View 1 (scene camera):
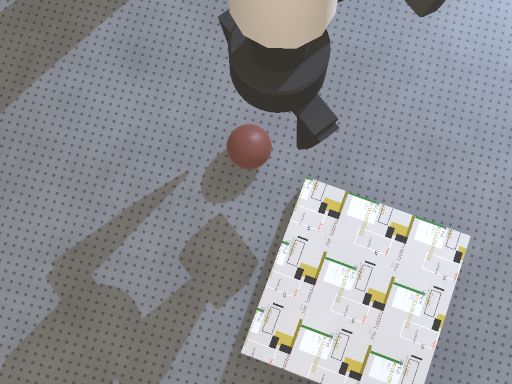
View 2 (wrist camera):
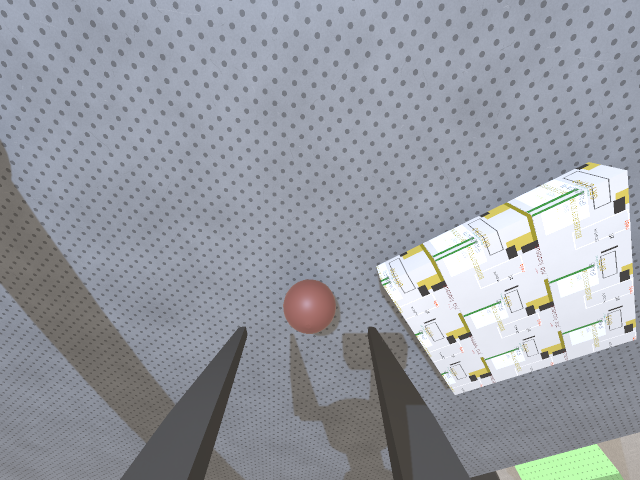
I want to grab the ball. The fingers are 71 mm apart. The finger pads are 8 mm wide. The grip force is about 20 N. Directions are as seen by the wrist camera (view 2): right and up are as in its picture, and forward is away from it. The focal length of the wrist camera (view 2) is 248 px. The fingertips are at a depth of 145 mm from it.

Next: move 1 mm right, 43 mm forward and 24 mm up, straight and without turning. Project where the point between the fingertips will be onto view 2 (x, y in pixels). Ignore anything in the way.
[310, 278]

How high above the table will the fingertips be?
21 mm

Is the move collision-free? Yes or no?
Yes

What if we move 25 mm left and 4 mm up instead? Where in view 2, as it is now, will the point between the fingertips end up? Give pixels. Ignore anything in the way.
[264, 324]

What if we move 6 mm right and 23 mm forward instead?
[318, 317]

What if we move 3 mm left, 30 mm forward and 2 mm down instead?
[304, 317]
